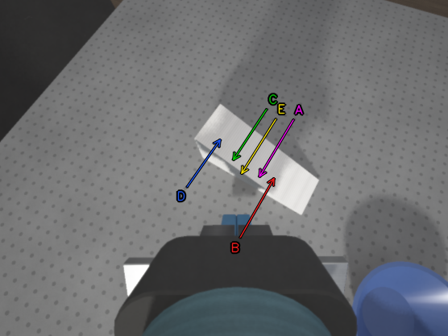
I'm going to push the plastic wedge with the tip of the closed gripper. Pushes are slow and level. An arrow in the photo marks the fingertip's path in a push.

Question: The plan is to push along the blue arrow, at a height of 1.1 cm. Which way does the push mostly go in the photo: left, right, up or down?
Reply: up

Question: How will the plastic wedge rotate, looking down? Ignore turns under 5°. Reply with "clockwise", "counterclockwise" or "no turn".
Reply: clockwise
